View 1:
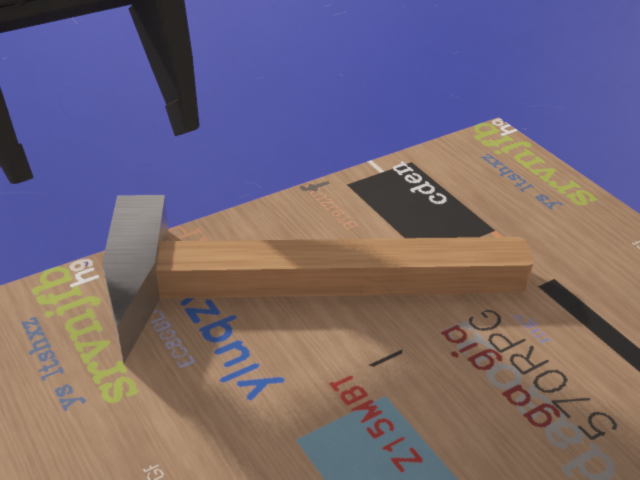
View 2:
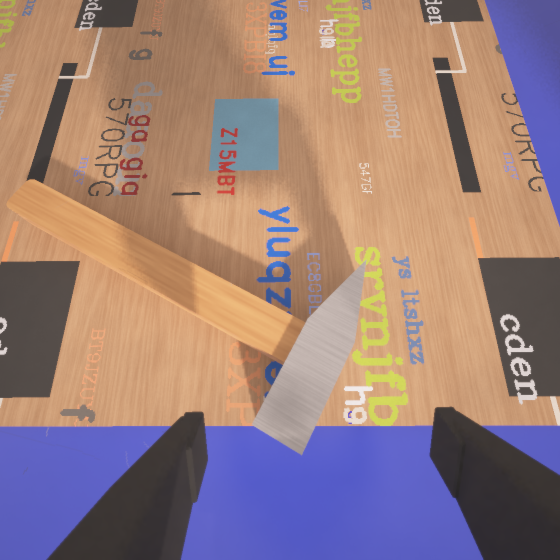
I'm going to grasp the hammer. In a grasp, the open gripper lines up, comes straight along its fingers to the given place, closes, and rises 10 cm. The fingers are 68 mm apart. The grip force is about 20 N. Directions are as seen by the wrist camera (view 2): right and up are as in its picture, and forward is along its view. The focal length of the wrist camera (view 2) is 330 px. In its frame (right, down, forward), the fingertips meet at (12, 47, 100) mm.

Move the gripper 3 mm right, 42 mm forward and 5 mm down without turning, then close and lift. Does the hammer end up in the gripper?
Yes.

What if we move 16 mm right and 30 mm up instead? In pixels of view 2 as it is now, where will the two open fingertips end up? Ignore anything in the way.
(259, 335) and (484, 331)

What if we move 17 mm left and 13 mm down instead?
(151, 477) and (376, 473)
